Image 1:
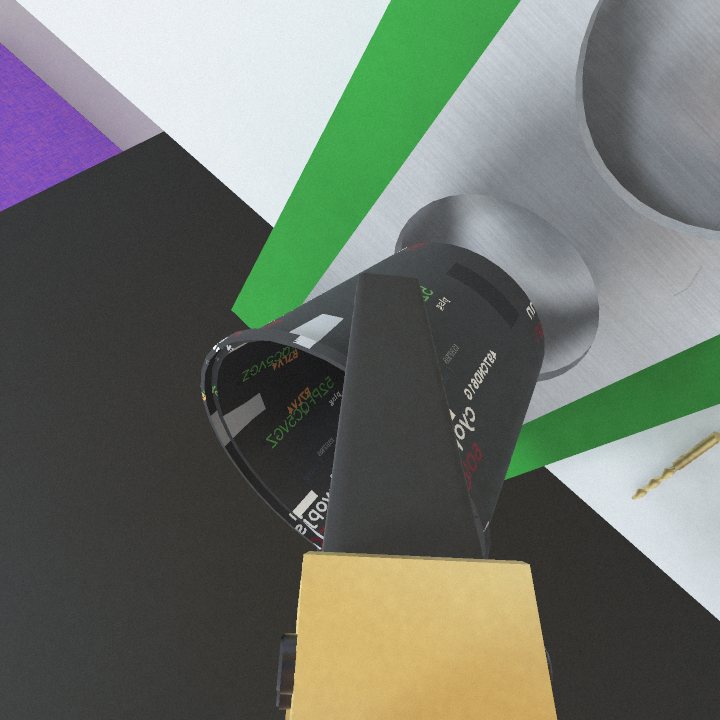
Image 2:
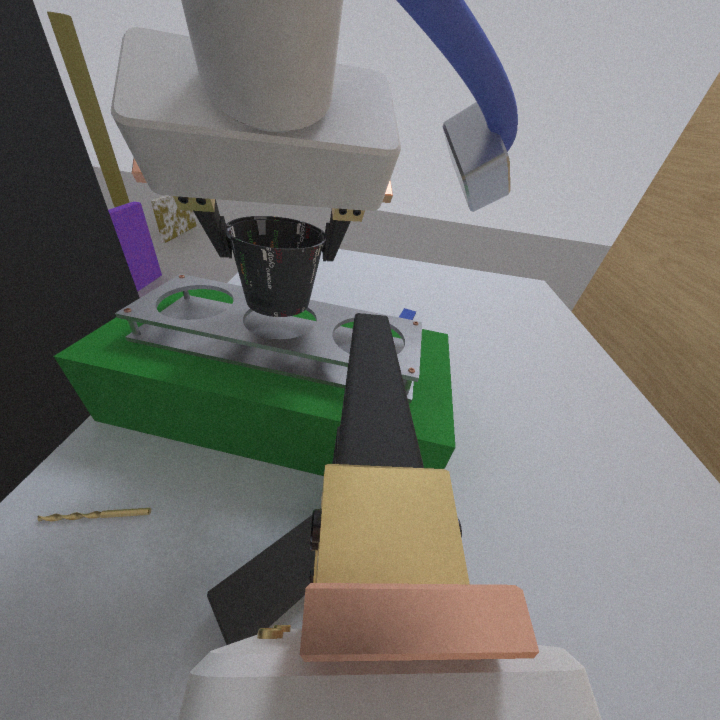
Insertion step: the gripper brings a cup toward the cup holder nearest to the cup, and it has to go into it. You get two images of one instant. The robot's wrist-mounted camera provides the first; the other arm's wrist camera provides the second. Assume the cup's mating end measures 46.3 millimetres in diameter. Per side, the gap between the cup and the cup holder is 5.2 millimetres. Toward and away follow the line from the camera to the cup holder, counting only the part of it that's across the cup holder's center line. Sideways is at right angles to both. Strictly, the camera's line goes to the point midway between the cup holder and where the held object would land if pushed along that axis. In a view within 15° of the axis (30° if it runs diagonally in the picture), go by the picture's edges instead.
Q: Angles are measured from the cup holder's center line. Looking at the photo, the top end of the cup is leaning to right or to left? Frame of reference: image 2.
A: right
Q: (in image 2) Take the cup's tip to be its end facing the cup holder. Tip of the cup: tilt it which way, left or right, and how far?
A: 2° to the right
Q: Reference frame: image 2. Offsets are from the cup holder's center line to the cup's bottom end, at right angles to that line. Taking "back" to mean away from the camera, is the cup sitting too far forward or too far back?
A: too far back
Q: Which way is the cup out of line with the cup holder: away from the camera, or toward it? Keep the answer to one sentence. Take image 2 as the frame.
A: It is out of line away from the camera.
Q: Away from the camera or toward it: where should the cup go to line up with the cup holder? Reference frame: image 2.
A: Toward it
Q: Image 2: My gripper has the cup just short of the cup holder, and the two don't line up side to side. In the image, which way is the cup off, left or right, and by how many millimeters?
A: Left, 1.3 mm
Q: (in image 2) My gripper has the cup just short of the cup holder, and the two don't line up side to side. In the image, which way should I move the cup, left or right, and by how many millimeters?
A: Right, 1.3 mm
